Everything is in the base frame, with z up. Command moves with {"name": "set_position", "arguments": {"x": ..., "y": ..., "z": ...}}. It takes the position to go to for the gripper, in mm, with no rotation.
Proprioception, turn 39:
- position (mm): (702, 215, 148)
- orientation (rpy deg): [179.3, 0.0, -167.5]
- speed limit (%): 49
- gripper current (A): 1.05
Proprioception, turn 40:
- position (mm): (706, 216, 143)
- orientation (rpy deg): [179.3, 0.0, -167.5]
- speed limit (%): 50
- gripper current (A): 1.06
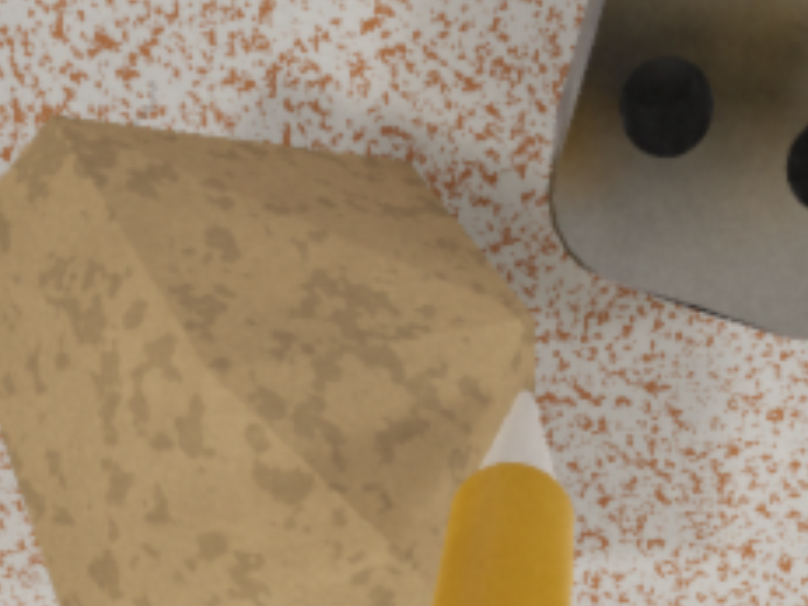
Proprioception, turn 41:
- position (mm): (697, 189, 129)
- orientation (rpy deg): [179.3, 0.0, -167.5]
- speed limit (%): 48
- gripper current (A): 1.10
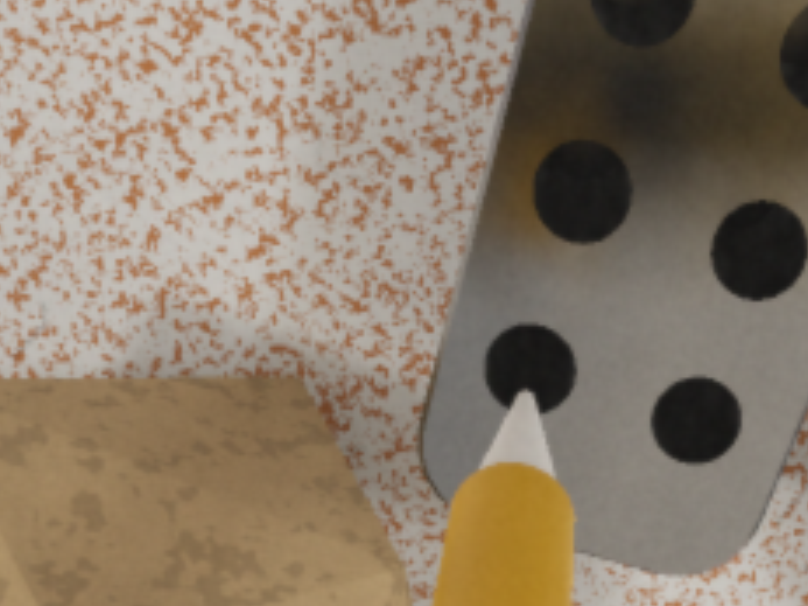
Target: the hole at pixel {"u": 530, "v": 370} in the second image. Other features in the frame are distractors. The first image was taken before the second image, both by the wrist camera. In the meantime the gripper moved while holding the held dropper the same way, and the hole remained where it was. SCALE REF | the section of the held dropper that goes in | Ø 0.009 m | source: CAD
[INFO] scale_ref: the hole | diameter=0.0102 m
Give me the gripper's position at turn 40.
(706, 216, 143)
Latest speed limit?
48%
